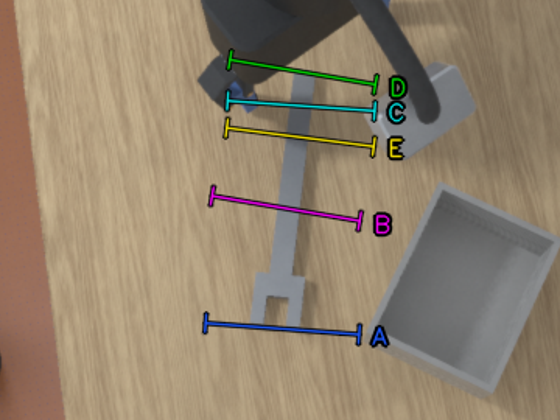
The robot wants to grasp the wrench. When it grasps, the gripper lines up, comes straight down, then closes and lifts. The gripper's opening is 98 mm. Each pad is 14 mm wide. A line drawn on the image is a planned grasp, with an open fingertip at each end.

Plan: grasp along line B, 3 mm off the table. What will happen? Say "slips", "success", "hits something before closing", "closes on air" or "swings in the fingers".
success
